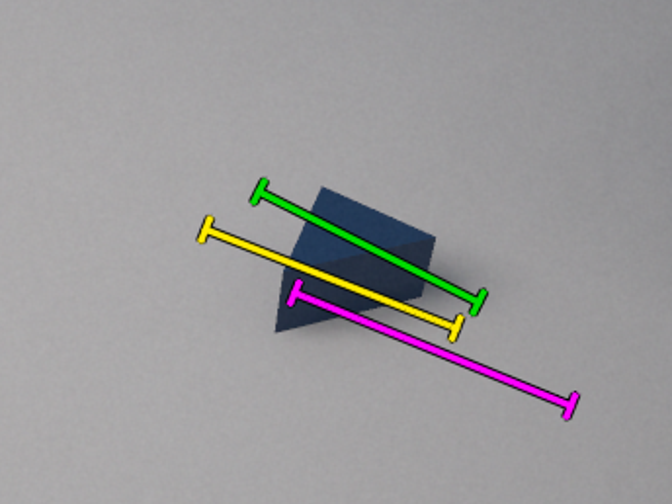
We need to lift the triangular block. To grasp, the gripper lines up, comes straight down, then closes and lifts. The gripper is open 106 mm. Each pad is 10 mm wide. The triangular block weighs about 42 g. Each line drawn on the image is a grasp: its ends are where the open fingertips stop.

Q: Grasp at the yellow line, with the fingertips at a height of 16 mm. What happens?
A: It's held firmly, and lifts cleanly.
